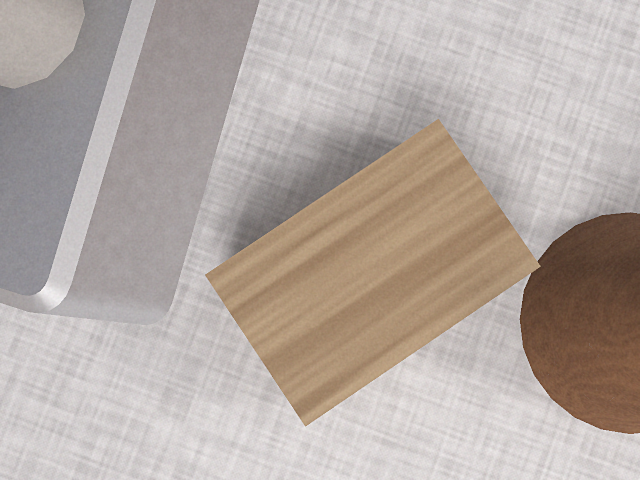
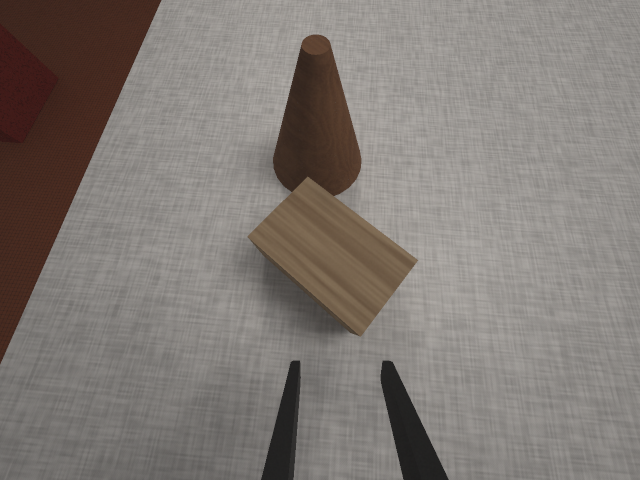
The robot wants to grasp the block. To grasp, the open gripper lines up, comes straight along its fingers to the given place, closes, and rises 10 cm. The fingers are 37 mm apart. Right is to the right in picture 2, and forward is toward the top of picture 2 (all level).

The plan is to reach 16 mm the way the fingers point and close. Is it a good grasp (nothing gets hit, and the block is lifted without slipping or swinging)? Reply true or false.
false
